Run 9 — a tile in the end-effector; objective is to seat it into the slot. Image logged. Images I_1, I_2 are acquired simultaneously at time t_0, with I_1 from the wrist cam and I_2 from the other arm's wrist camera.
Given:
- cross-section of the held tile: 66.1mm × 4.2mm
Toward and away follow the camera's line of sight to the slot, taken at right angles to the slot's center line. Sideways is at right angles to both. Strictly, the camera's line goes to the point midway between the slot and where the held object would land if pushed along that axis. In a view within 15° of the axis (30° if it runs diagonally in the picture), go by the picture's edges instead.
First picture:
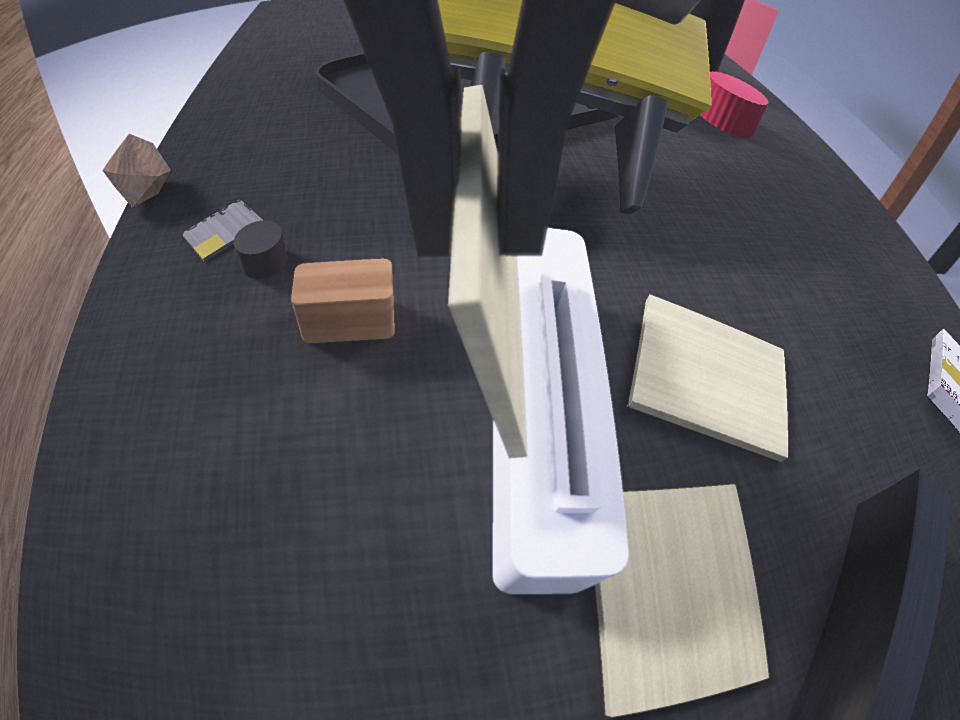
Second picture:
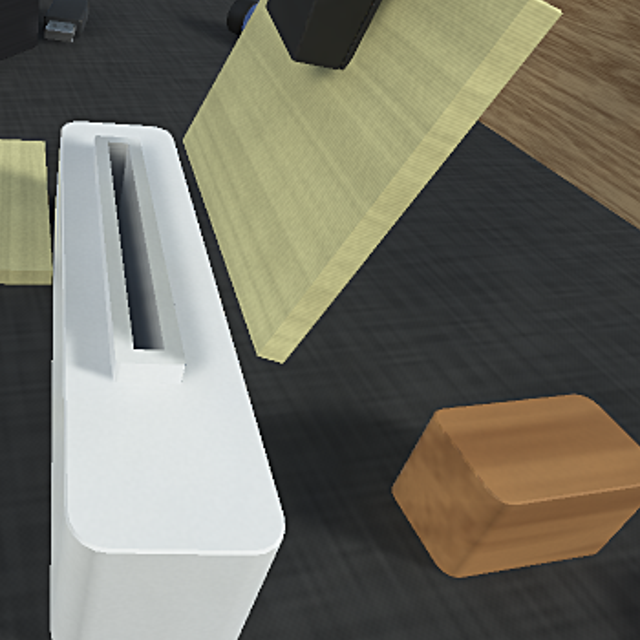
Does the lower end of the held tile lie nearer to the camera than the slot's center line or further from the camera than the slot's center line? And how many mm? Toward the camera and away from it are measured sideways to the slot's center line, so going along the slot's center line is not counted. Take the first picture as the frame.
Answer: further, 0.9 mm

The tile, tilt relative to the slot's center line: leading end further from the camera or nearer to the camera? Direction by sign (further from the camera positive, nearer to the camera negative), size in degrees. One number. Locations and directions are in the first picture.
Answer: 7.2

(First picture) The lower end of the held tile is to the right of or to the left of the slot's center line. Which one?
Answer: left

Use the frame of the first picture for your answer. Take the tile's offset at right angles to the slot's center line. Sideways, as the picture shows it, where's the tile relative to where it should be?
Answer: Too far left

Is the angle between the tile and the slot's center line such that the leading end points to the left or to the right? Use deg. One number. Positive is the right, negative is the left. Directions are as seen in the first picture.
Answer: 16.5

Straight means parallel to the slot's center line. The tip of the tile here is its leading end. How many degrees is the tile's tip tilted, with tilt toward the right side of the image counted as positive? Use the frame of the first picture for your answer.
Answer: 16.5°
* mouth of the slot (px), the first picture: [569, 373]
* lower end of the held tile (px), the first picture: [514, 337]
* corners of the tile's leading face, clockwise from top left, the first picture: [502, 249], [516, 247], [527, 457], [508, 459]
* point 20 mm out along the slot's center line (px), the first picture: [591, 326]
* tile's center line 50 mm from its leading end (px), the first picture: [473, 176]
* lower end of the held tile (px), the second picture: [221, 228]
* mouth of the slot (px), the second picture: [130, 224]
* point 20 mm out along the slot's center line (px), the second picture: [145, 129]
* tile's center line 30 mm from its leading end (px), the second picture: [315, 81]
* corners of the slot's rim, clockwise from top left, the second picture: [107, 142], [128, 143], [164, 350], [133, 349]
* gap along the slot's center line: 4.8 mm
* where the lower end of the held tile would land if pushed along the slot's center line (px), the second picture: [216, 249]
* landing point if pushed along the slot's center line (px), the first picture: [510, 348]

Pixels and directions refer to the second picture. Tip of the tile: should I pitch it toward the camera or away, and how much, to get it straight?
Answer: Away, 5.3°

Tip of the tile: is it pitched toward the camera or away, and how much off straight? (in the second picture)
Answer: Toward, 5.3°

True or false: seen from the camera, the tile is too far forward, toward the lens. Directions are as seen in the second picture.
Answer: True
